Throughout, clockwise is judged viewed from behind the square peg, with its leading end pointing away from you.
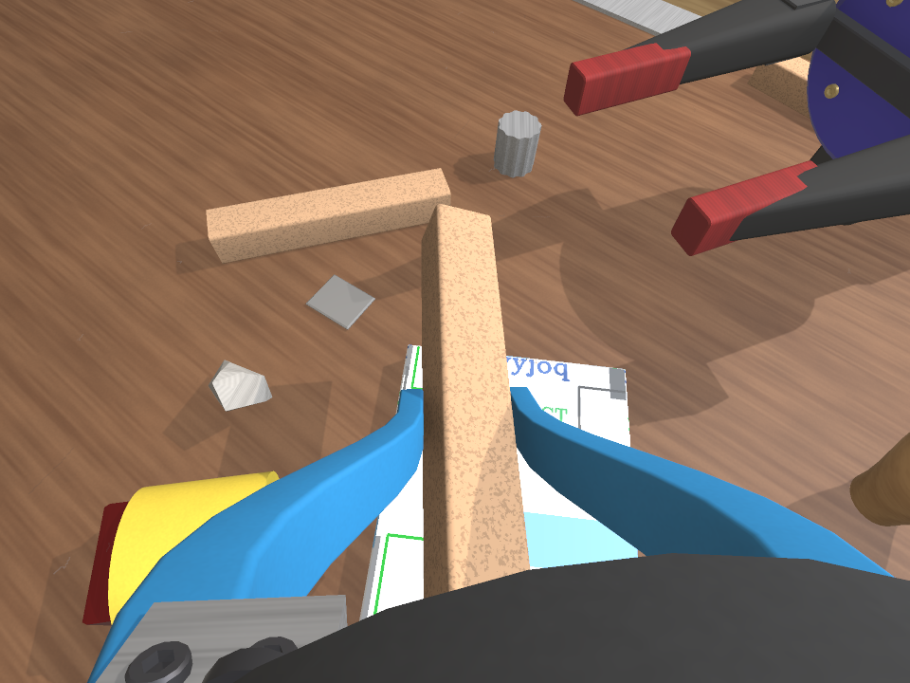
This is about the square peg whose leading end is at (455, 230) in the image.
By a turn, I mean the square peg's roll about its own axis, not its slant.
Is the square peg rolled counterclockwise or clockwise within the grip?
clockwise
